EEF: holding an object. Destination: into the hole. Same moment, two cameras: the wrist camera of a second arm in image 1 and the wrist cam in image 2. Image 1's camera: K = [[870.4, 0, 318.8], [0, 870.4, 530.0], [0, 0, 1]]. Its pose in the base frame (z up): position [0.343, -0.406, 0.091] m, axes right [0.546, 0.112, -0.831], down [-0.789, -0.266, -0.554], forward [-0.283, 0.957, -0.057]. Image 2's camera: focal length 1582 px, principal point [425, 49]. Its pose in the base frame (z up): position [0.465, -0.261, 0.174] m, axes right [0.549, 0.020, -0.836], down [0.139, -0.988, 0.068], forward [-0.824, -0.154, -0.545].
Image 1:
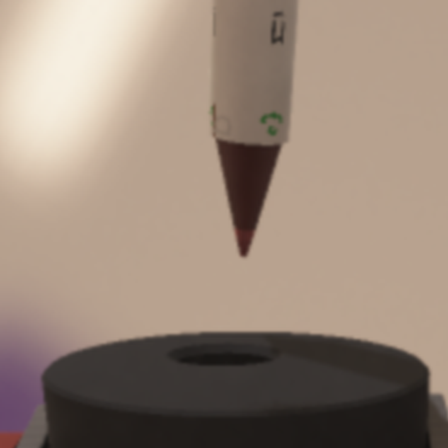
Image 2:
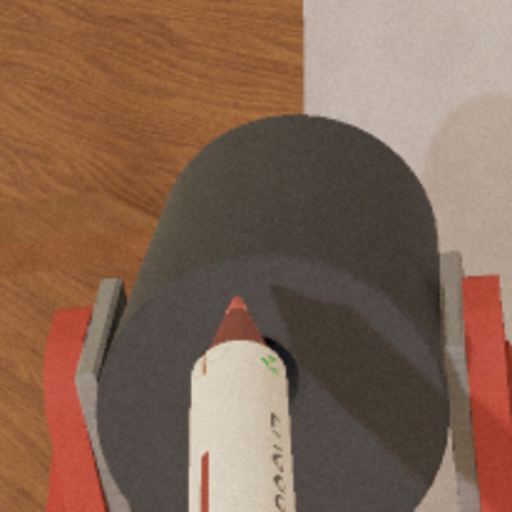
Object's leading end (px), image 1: [243, 256]
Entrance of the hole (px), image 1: [225, 353]
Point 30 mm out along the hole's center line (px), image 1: [213, 7]
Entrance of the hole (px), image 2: [250, 382]
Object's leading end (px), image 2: [237, 300]
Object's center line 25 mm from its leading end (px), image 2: [241, 477]
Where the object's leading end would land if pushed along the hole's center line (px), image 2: [245, 265]
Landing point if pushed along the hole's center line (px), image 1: [245, 331]
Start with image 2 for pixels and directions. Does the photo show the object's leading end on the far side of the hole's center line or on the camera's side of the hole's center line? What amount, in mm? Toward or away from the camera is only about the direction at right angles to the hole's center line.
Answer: Camera's side, 12.6 mm
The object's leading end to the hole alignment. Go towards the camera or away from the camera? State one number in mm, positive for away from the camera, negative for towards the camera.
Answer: 12.6
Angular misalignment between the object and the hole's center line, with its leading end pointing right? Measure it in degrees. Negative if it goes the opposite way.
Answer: -8
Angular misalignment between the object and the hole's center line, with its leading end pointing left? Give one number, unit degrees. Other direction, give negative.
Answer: 8
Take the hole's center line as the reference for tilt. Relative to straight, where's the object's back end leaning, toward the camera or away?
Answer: It's leaning away from the camera.
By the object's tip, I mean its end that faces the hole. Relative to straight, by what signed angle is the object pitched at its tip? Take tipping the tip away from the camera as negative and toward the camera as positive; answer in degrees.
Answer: +8°
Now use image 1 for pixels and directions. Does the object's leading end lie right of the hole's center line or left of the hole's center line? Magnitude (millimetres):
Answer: Right, 2.2 mm
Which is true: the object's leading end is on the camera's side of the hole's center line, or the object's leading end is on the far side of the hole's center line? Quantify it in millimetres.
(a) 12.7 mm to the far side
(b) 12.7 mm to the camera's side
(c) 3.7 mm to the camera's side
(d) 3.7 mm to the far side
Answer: a
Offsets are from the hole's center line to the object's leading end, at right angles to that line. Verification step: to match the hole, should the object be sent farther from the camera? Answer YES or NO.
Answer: NO
